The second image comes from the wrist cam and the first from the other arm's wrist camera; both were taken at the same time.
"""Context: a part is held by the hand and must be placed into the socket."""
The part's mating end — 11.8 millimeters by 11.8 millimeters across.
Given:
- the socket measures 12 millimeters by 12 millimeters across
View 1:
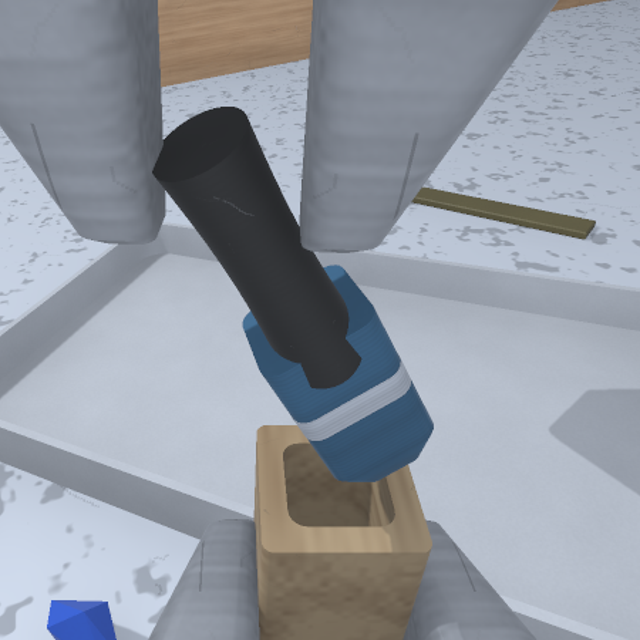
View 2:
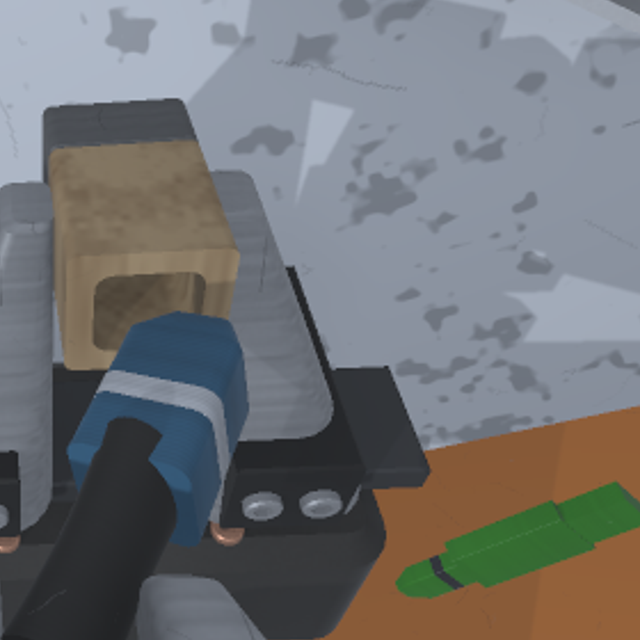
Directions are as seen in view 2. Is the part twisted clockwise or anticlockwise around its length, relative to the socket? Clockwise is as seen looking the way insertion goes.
anticlockwise
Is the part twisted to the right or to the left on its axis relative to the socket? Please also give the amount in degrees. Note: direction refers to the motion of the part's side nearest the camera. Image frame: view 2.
left, 12.0°
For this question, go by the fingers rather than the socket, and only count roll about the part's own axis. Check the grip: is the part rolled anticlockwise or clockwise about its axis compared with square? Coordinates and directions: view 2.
anticlockwise
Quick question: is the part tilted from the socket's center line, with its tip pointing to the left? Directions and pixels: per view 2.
no
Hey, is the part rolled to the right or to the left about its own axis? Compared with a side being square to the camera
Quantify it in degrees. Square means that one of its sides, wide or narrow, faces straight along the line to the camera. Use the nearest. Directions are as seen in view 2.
left, 21.6°
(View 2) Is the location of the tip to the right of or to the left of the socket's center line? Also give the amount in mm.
right, 5 mm
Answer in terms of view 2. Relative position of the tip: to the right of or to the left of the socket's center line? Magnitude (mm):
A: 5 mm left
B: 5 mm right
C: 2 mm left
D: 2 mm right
B
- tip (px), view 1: (383, 449)
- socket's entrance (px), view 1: (336, 482)
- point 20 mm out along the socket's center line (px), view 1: (355, 349)
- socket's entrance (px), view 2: (147, 312)
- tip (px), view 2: (203, 337)
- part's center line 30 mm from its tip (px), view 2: (99, 570)
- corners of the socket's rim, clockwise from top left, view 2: (95, 276), (208, 270), (196, 346), (91, 351)
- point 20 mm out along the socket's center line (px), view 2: (183, 462)
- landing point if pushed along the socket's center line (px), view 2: (194, 306)
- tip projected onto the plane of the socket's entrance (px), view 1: (377, 477)
